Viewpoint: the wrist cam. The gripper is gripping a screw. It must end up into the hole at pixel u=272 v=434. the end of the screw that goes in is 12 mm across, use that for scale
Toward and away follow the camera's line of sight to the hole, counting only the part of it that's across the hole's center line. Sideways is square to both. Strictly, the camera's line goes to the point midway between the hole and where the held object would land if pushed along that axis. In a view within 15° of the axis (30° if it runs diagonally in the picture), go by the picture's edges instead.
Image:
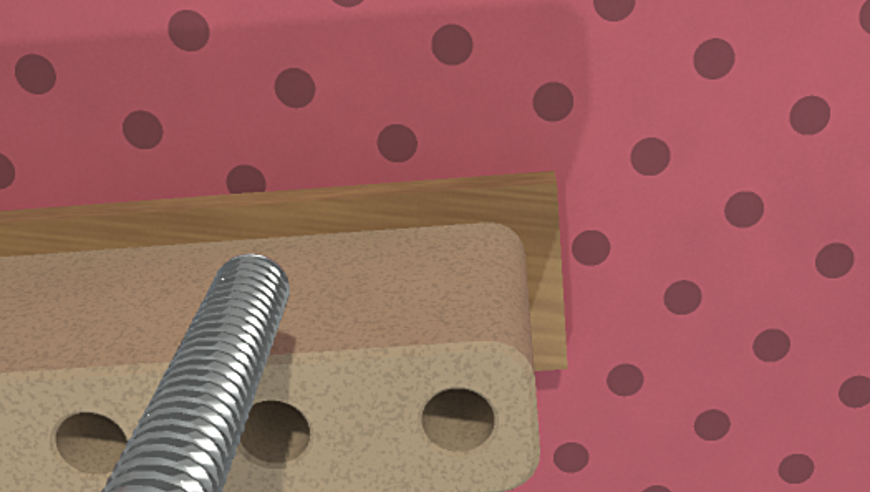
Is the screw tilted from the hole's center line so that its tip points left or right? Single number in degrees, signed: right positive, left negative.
-3
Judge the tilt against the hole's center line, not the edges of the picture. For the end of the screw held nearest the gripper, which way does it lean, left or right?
right
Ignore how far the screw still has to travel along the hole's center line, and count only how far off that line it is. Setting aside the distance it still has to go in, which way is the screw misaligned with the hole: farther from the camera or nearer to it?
Nearer
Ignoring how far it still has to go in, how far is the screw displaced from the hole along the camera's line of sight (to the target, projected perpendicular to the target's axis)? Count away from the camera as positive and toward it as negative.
-30 mm
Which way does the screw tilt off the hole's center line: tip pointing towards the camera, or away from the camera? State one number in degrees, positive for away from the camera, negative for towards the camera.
-1
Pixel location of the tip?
(253, 285)
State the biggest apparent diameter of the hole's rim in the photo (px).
74 px
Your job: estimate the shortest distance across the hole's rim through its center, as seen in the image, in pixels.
62 px
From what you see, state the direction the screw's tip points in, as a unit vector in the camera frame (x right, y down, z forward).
[-0.04, -0.36, 0.93]
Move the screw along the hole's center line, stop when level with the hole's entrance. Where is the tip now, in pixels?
(265, 265)
